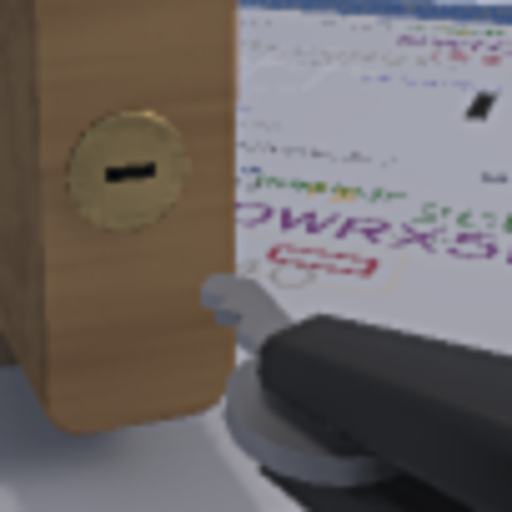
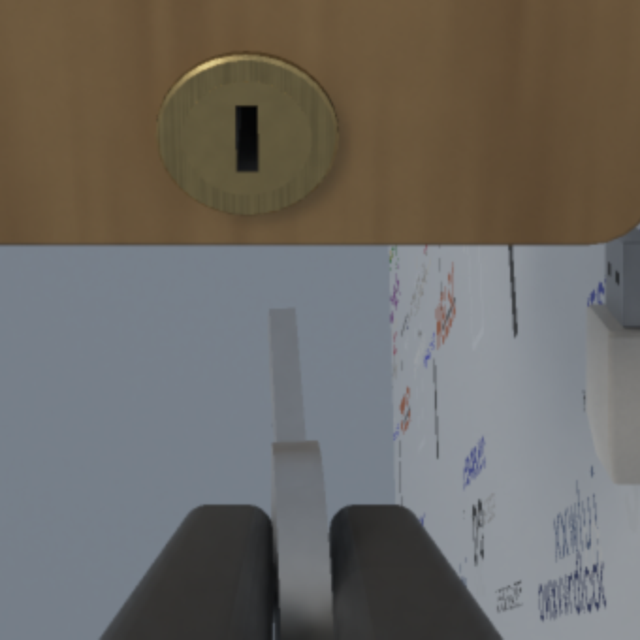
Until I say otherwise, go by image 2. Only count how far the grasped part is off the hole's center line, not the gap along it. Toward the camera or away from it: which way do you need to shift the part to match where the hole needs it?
Away
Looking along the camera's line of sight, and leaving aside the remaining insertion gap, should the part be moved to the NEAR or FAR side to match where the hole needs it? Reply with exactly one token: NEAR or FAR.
FAR
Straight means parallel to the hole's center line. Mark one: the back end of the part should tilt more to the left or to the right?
left
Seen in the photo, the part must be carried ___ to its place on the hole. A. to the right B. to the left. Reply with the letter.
B
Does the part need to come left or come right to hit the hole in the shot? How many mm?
Left, 4.1 mm
